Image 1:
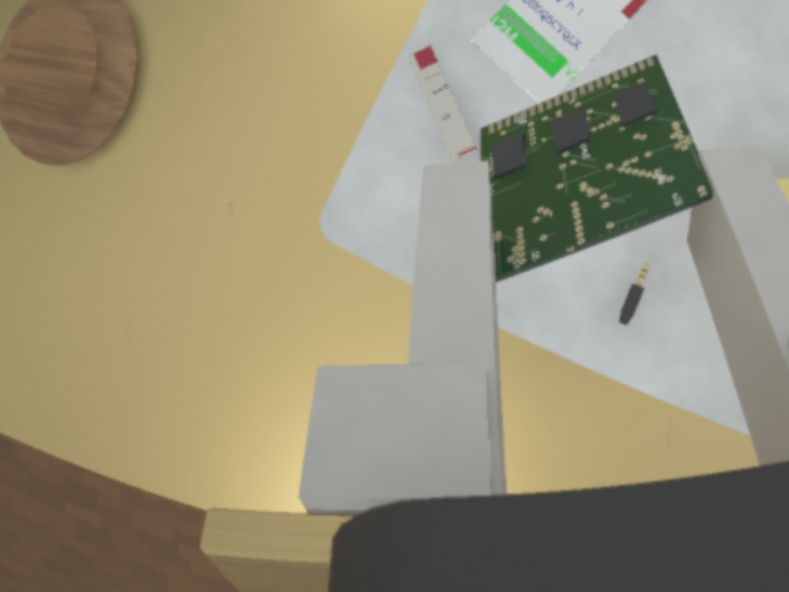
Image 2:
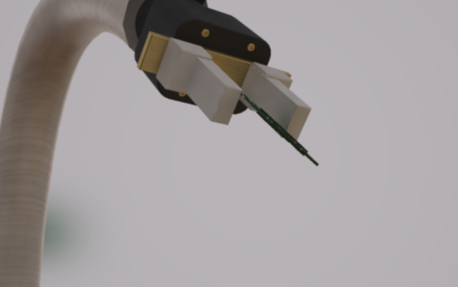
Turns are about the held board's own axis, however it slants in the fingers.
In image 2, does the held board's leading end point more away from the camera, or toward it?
Toward
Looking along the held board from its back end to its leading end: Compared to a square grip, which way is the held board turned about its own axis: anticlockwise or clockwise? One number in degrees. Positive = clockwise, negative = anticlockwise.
-24
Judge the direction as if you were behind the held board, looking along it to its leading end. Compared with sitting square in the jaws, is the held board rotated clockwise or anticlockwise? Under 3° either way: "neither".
Anticlockwise
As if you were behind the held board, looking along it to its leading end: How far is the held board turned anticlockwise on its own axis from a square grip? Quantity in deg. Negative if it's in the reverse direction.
24
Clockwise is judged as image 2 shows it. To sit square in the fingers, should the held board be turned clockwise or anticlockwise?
Anticlockwise
